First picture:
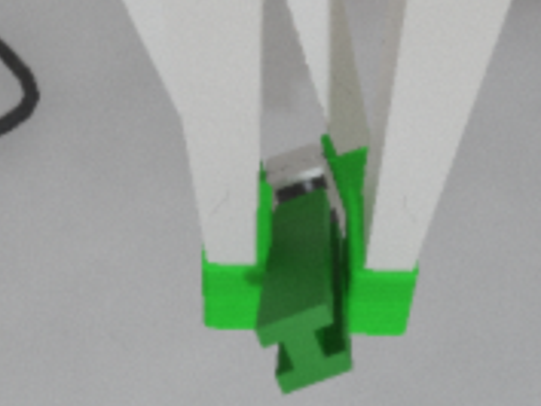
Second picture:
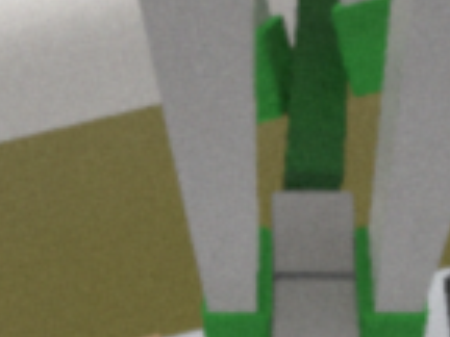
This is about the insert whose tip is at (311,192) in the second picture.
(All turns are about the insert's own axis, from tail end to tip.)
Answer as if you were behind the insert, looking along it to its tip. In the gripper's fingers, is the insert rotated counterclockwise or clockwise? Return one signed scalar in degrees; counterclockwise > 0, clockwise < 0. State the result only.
25
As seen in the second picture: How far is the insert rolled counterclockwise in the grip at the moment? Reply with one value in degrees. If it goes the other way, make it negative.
-25
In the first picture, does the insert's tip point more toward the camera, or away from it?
Away
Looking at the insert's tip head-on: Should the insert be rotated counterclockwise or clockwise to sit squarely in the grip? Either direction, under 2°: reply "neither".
Counterclockwise
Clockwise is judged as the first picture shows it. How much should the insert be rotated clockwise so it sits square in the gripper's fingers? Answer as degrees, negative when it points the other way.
25
